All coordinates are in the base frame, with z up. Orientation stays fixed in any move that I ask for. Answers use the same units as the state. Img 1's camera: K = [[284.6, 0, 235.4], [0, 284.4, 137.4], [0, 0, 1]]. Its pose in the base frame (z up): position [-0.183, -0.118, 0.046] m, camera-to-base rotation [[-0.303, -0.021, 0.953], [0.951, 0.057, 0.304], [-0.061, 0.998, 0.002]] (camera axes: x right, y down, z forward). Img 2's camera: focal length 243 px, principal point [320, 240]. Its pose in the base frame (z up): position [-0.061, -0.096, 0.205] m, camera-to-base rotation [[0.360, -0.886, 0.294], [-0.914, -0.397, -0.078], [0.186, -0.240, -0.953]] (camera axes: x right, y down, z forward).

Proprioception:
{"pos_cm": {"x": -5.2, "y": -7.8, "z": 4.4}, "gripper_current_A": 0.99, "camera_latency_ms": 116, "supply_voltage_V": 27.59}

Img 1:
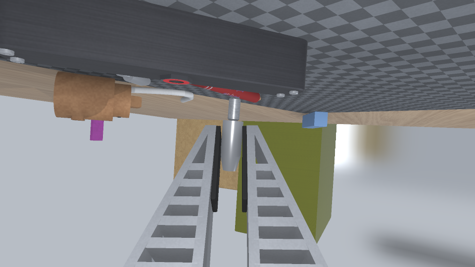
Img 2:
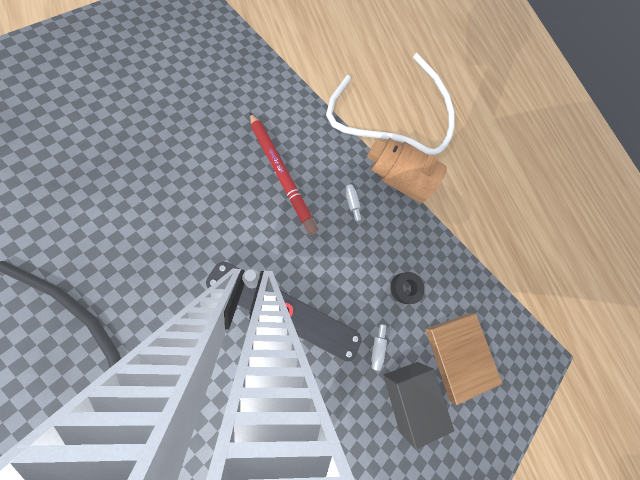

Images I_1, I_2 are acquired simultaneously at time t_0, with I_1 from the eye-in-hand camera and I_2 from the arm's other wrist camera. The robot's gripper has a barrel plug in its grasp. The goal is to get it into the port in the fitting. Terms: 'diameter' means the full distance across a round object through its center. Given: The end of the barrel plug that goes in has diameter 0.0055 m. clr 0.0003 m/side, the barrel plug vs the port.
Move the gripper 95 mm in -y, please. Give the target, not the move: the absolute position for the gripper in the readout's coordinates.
{"x": -5.2, "y": -17.3, "z": 4.4}
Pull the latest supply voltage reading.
27.59 V
